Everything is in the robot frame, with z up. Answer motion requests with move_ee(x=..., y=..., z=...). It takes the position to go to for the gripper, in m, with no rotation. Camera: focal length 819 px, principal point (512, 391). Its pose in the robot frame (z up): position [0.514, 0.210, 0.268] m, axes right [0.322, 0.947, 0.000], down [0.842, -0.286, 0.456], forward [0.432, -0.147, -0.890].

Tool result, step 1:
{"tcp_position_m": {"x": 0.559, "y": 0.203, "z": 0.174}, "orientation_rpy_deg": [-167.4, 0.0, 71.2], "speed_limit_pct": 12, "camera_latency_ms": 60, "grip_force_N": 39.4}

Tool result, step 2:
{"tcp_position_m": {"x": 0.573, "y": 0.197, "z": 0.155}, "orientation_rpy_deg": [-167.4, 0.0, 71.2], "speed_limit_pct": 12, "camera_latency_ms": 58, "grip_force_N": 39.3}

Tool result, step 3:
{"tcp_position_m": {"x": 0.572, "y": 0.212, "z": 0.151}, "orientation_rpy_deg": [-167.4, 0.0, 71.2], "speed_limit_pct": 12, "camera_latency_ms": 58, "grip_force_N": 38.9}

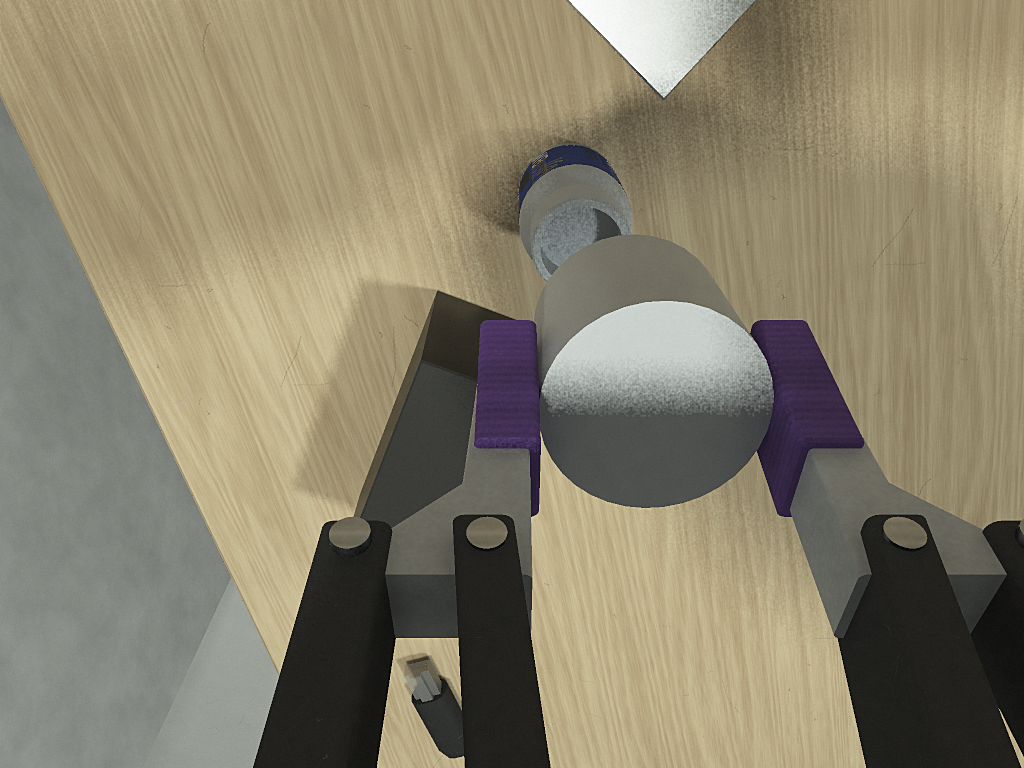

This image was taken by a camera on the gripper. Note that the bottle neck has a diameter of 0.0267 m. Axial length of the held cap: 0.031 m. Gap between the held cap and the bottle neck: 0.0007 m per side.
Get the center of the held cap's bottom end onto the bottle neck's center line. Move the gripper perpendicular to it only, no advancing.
move_ee(x=0.581, y=0.207, z=0.151)
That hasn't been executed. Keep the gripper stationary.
move_ee(x=0.572, y=0.212, z=0.151)
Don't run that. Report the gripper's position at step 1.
{"x": 0.559, "y": 0.203, "z": 0.174}
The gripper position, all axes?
{"x": 0.572, "y": 0.212, "z": 0.151}
